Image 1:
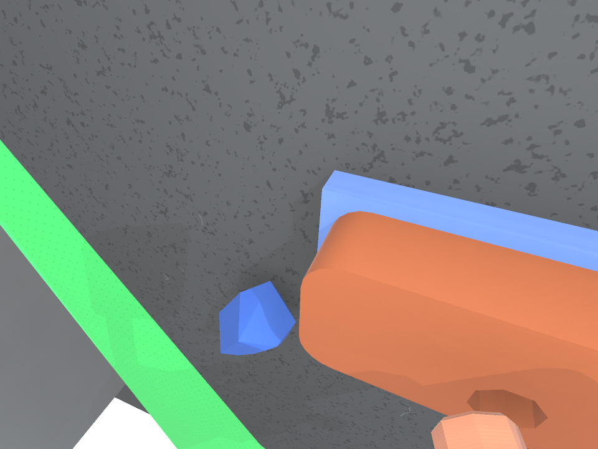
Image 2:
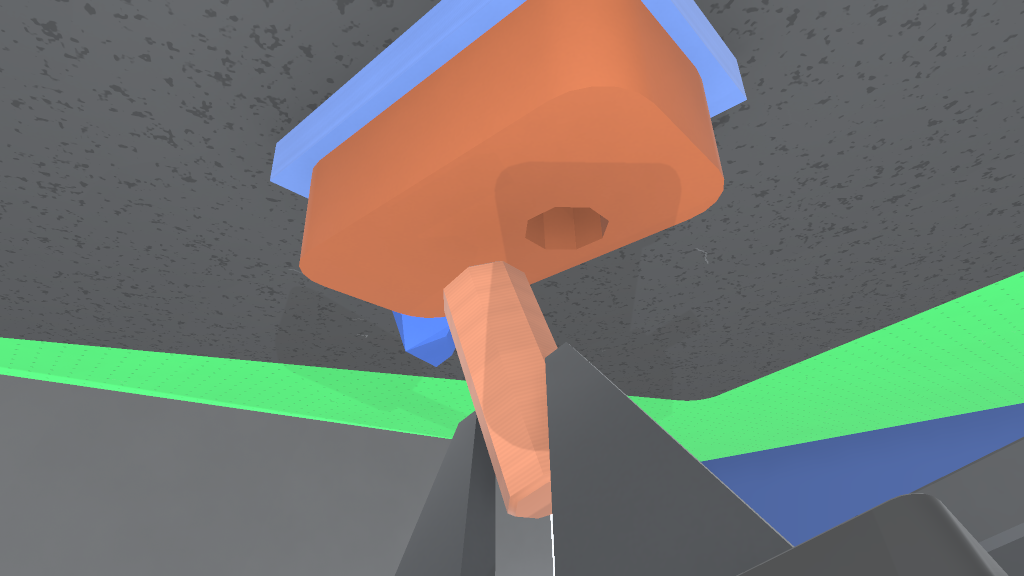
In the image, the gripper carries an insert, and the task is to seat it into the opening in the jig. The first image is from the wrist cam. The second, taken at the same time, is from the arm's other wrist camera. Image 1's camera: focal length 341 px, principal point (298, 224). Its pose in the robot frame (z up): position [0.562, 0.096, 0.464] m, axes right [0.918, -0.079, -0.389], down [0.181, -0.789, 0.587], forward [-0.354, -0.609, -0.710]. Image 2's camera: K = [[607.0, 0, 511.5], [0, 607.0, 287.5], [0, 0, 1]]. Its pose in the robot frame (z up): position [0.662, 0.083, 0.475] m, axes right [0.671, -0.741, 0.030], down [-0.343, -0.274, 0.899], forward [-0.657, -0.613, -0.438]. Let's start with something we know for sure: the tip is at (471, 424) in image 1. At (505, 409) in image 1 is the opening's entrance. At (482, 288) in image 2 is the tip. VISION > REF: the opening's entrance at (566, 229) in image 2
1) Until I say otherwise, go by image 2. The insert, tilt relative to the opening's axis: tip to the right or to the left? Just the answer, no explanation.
Left
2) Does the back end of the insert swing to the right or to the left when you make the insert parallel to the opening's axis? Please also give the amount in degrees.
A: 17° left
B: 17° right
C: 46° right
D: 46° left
A
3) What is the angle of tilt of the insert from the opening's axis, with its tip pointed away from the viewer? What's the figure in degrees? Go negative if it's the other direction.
13
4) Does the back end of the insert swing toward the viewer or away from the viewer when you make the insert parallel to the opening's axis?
Away
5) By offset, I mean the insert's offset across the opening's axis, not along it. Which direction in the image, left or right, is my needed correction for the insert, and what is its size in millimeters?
Right, 17.8 mm
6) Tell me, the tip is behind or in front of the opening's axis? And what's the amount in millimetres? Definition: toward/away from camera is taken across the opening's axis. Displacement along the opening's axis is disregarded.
In front, 2.5 mm
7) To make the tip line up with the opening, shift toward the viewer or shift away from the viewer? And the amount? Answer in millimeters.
Away, 2.5 mm
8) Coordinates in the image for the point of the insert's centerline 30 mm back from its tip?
(531, 418)
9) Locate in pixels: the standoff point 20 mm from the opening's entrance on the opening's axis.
(573, 315)
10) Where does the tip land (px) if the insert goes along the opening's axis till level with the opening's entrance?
(482, 227)
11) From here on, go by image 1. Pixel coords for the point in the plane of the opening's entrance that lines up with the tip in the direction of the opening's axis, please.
(473, 367)
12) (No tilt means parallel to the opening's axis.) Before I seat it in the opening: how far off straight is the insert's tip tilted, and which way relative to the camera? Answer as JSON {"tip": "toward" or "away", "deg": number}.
{"tip": "toward", "deg": 8}
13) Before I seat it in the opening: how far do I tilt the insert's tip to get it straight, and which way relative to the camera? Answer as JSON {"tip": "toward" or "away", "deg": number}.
{"tip": "away", "deg": 8}
